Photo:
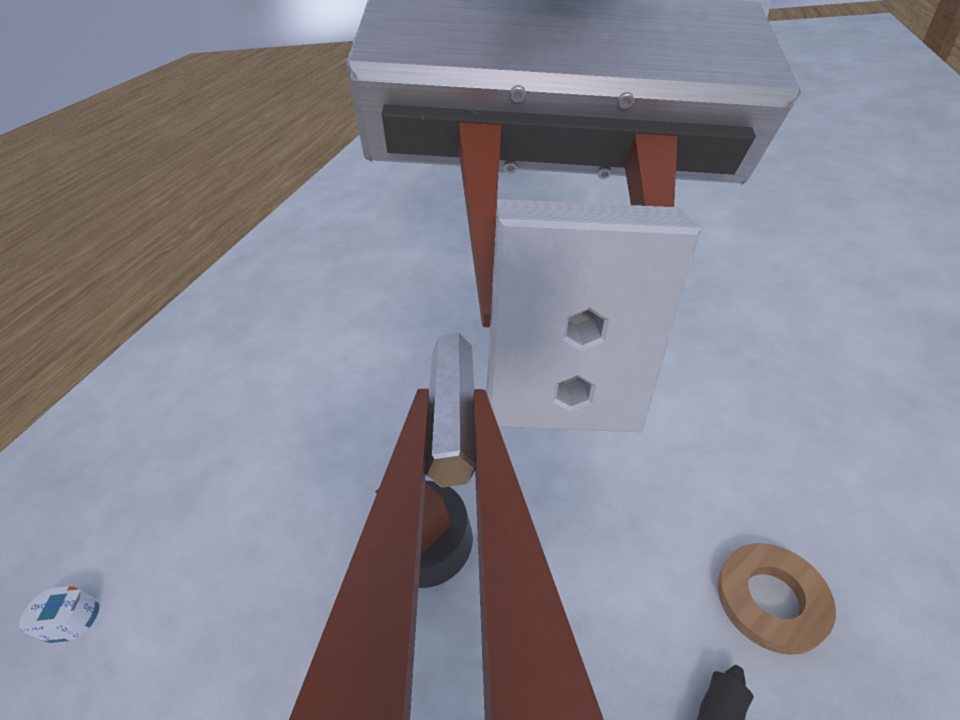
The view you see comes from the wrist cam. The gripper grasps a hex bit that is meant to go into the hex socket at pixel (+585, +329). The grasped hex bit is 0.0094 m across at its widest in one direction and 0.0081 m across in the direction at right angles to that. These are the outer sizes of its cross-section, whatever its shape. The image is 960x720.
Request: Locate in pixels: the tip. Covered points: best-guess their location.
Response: (452, 347)
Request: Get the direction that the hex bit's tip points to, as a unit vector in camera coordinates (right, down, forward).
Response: [-0.04, -0.56, 0.83]
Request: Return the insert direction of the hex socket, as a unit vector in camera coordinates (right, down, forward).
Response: [0.01, -0.55, 0.84]
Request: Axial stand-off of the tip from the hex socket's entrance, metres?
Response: 0.005 m
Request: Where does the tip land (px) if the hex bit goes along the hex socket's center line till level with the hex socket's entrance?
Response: (453, 337)
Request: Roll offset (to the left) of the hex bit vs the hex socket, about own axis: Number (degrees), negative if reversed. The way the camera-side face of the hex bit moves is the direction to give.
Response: -19
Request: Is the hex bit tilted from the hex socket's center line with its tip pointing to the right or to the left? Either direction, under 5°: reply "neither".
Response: neither
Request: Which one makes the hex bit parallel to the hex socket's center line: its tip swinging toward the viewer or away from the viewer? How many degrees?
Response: 1° away
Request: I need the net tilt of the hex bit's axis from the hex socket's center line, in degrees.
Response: 3
